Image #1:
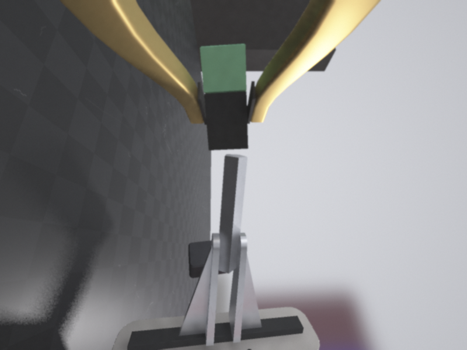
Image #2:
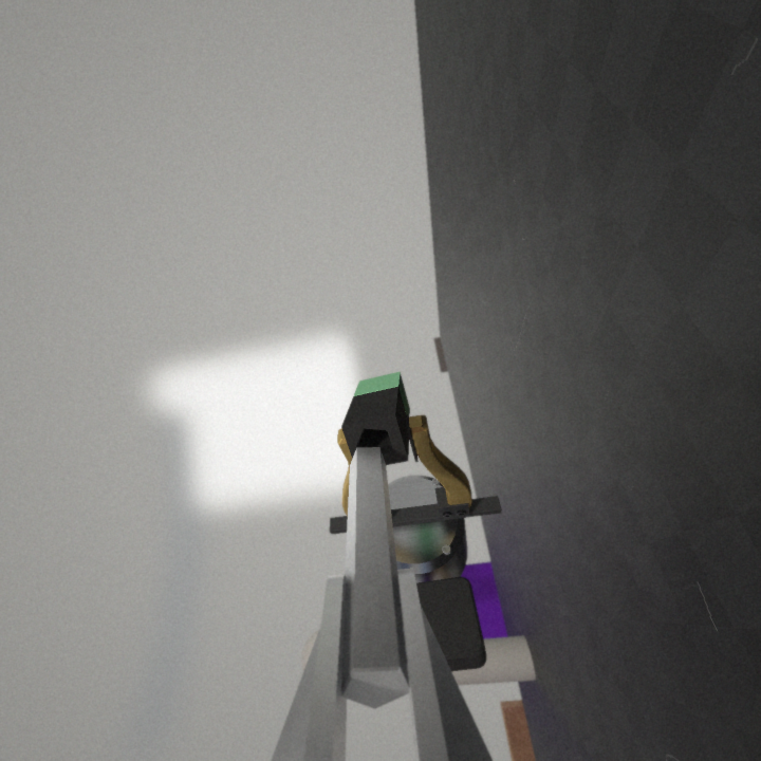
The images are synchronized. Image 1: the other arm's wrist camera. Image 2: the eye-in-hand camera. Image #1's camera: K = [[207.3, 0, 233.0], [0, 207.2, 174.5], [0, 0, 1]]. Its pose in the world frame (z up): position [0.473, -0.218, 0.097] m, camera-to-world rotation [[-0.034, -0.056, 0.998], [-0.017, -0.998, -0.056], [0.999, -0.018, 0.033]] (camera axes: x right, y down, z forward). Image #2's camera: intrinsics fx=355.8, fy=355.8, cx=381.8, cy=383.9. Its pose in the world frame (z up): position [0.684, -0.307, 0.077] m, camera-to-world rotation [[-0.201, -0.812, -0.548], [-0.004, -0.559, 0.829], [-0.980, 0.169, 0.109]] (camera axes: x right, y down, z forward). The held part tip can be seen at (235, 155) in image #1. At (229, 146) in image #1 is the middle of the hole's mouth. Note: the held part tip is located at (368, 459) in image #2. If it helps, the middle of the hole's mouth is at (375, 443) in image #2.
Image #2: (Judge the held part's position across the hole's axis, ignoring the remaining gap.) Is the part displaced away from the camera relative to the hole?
Yes

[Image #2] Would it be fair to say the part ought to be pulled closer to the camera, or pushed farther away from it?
pulled

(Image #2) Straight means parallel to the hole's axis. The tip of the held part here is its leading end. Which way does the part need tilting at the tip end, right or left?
Right

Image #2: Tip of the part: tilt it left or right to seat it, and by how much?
Right by 8°

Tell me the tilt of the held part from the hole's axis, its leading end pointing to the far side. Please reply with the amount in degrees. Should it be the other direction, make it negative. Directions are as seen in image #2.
0
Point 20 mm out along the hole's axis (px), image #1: (231, 179)
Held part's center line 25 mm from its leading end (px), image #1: (231, 197)
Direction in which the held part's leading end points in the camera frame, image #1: [0.08, -0.97, -0.23]
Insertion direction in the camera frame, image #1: [-0.05, -0.96, -0.29]
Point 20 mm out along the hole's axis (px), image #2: (368, 475)
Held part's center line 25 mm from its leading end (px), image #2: (369, 507)
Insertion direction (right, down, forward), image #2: [0.08, -0.36, 0.93]
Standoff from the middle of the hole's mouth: 0.47 cm
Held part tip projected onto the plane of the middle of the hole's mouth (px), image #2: (369, 453)
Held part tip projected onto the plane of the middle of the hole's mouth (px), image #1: (234, 147)

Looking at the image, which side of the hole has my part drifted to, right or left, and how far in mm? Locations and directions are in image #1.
Right, 3.0 mm

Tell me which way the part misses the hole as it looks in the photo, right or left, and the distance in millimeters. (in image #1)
Right, 3.0 millimeters
